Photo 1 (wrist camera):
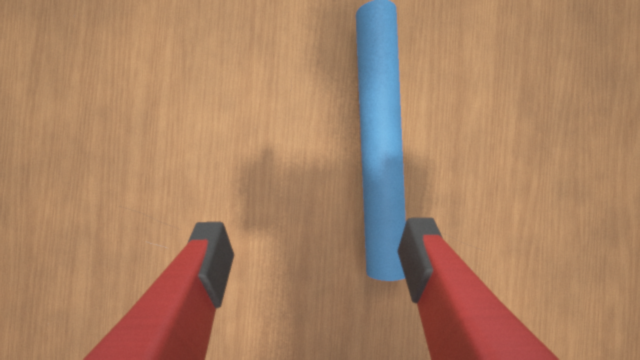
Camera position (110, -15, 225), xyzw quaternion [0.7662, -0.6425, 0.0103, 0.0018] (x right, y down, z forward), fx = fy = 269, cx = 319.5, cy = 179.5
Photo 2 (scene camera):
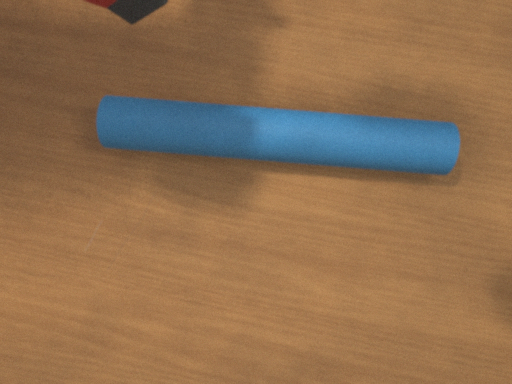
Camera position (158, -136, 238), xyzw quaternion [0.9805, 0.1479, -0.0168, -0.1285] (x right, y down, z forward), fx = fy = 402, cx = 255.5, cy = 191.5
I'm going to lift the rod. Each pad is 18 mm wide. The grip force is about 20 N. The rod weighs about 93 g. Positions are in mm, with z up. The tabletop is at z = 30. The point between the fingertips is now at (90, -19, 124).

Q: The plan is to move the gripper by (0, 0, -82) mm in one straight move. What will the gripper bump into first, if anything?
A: The rod

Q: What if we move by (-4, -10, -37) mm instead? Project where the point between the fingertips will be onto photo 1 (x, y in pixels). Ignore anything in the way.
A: (333, 233)

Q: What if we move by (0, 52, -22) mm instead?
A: (202, 208)

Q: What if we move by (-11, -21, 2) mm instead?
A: (367, 277)

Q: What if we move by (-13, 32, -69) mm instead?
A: (261, 226)
